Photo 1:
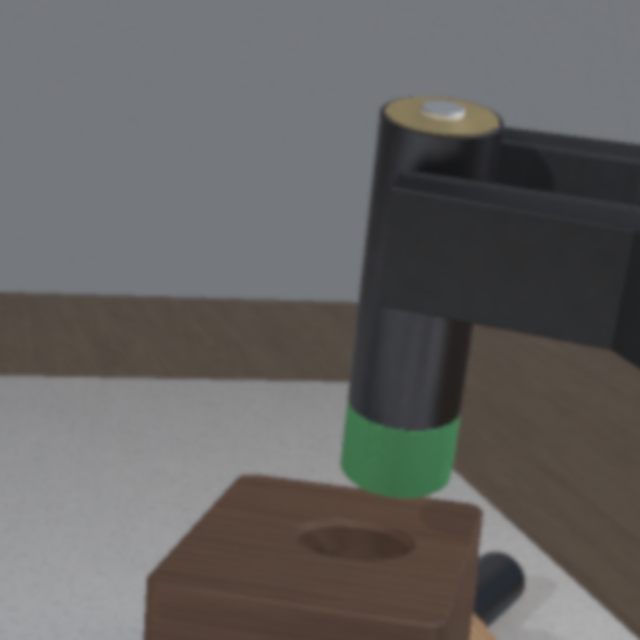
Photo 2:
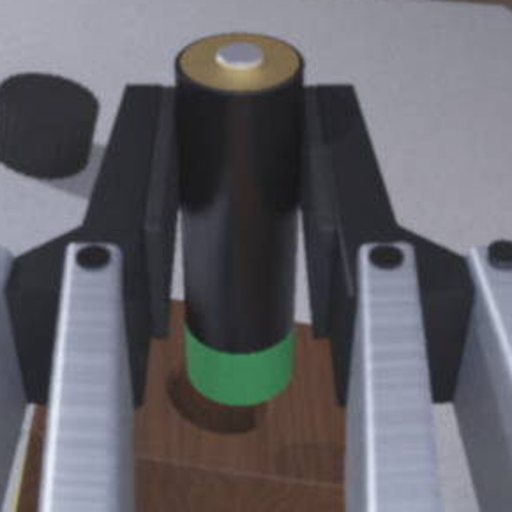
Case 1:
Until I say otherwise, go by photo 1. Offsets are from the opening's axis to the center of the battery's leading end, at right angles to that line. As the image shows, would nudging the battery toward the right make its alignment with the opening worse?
Yes

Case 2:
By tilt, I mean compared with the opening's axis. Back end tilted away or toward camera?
toward

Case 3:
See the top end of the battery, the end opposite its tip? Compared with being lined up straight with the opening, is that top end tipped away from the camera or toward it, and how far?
Toward the camera, 14.7 degrees.

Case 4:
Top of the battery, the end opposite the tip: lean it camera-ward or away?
Away

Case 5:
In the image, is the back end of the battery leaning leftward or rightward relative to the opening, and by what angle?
Rightward, 1.7°
